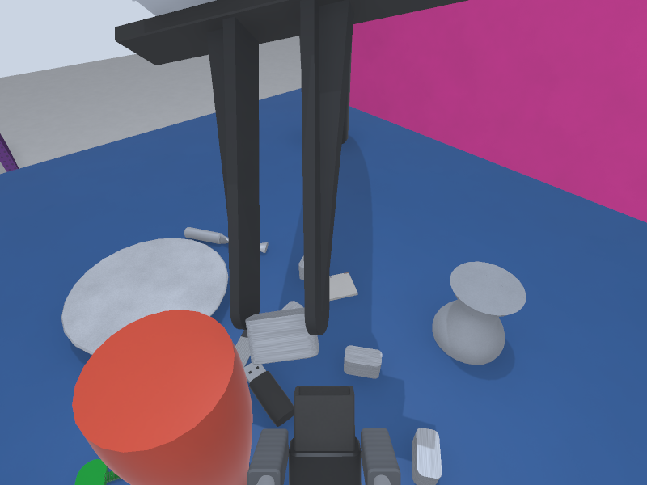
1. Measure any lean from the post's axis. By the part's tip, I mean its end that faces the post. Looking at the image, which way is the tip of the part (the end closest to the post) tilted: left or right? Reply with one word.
right
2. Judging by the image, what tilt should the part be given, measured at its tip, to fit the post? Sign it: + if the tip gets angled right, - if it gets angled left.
-7.5°
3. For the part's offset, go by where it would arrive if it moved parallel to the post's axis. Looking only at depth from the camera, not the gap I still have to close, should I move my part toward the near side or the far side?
Toward the near side.
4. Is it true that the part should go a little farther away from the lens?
No
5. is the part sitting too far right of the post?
no
